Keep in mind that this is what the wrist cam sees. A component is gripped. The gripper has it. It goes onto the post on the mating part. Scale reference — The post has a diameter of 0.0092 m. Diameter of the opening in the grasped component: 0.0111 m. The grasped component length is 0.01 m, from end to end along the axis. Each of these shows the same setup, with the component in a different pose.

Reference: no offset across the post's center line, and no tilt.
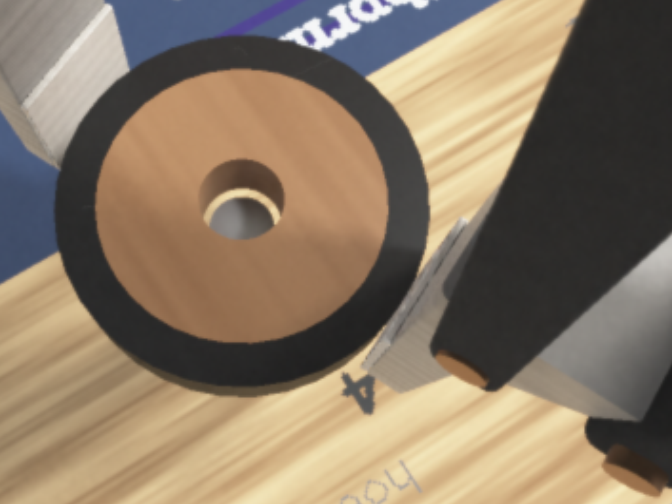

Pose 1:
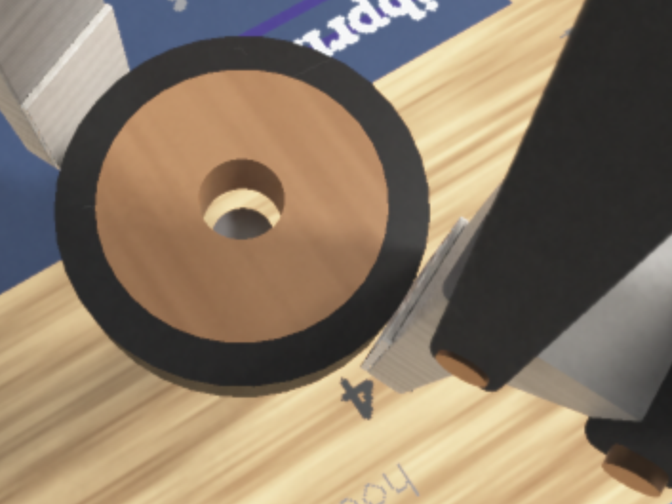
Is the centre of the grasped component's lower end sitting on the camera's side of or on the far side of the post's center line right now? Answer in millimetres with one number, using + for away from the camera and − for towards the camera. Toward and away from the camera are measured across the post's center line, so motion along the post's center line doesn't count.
0.4
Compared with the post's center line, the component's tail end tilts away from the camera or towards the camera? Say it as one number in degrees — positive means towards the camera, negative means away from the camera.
-0.2
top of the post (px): (243, 237)

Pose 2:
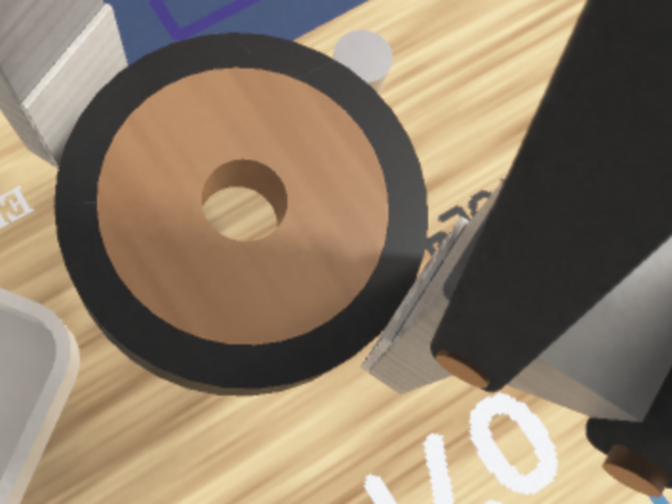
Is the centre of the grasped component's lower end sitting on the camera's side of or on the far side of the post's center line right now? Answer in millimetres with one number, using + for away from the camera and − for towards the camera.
-32.8
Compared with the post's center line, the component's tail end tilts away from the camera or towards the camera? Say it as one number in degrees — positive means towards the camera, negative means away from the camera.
0.2
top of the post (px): (363, 55)

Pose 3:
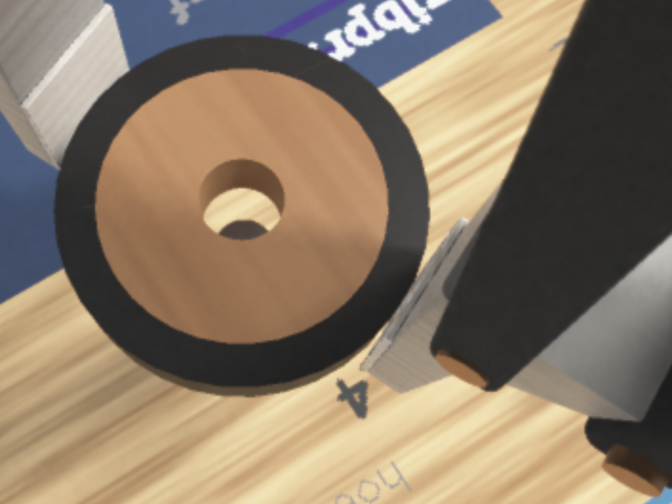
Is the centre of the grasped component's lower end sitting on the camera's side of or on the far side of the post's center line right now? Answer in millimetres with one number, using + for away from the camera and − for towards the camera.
-0.2
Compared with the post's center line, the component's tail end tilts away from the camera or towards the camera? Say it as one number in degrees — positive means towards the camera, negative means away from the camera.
0.3
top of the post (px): (244, 247)
